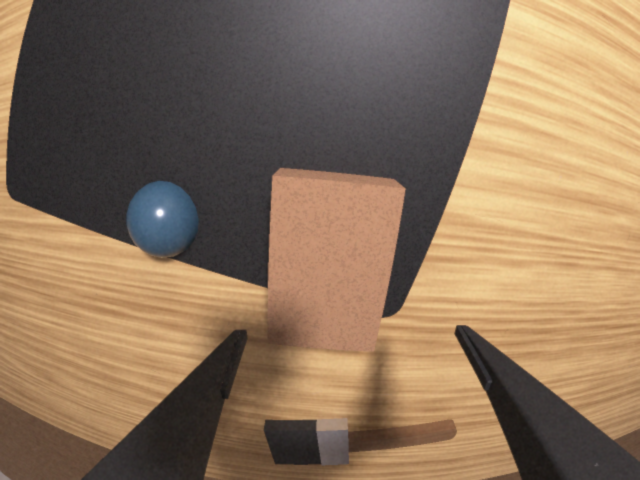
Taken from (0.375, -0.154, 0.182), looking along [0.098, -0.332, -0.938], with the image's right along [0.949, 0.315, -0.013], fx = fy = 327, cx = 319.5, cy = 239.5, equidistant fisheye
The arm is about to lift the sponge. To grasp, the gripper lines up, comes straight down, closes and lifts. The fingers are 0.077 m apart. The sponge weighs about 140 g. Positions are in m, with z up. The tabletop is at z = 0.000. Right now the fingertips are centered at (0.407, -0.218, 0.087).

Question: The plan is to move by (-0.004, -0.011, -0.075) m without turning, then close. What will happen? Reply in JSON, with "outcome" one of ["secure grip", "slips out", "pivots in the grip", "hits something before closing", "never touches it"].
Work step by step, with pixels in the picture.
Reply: Open fingertips: (263, 268) and (396, 267)
Their height above the table: 0.013 m
Way in: clear.
The fingers overlap it by 0.015 m from their tips.
Width at the pads: 0.064 m
Once gripped, the pads press on it about 5° from head-on.
Weight: about 140 g
Center of mass: (329, 264), 0.004 m horizontally from the middle of where it's gripped
The pads can hold that.
Answer: {"outcome": "secure grip"}

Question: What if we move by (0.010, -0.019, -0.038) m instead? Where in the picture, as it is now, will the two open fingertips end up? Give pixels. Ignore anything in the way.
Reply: (274, 323) and (428, 320)

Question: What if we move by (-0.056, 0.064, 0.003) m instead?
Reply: (129, 114) and (385, 96)
